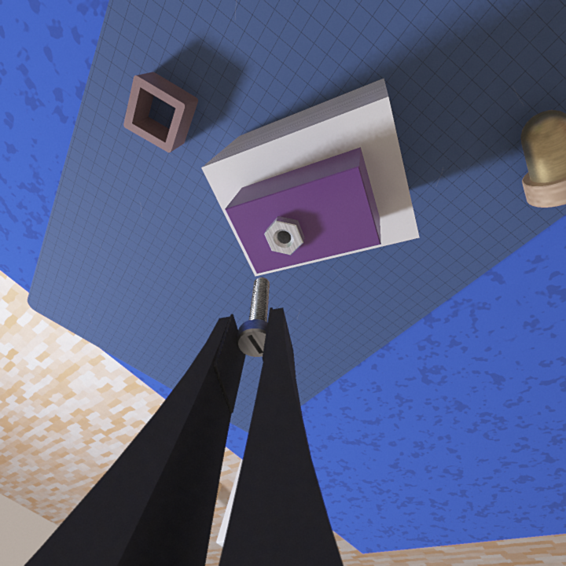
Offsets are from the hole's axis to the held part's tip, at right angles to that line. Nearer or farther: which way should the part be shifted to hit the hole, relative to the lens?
Farther
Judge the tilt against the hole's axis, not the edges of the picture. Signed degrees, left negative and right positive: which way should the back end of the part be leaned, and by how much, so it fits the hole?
-9.5°
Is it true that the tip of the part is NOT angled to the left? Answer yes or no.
no
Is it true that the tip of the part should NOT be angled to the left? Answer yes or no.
yes
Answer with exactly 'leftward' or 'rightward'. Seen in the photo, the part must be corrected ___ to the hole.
rightward
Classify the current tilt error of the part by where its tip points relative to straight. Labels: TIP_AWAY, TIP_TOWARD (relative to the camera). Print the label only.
TIP_AWAY
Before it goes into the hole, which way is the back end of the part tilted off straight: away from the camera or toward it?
The back end is tilted 5.0° toward the camera.
